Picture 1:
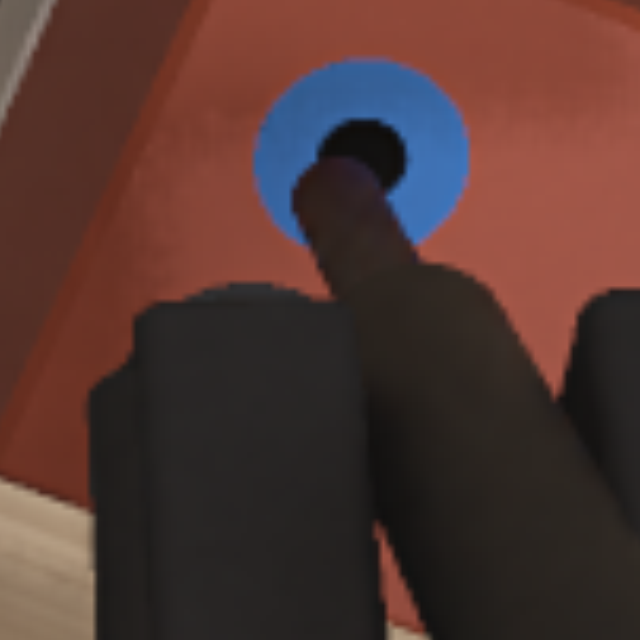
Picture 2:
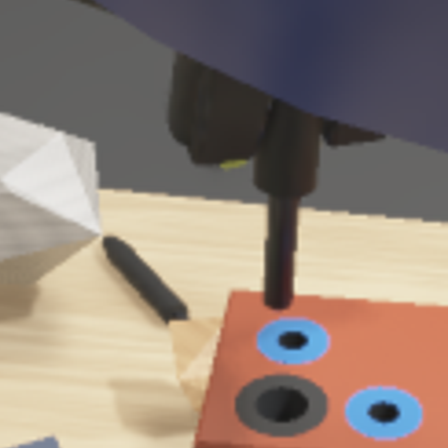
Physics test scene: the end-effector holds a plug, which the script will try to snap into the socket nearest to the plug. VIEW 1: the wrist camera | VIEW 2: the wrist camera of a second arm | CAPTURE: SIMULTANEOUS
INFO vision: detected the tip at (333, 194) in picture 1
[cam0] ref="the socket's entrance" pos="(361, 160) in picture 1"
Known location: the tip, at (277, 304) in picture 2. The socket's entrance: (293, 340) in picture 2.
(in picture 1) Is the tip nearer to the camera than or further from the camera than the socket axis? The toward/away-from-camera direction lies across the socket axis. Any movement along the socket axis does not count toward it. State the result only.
nearer

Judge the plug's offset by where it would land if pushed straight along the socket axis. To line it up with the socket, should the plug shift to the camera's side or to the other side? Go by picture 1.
the other side

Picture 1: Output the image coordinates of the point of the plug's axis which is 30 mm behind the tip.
(481, 486)

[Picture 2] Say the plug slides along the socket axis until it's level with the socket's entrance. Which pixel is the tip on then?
(278, 340)

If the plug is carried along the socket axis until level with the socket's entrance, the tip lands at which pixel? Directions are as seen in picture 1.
(319, 150)

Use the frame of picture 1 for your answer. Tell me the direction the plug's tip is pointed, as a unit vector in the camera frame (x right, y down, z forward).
[-0.07, -0.32, 0.94]

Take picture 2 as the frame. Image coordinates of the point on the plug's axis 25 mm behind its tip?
(288, 126)

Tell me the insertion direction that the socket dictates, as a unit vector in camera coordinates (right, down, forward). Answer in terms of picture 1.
[-0.01, -0.31, 0.95]

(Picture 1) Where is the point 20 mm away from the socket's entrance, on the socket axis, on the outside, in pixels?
(419, 321)

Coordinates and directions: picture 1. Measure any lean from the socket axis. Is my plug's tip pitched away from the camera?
No.

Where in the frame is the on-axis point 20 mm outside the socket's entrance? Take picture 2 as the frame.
(292, 211)
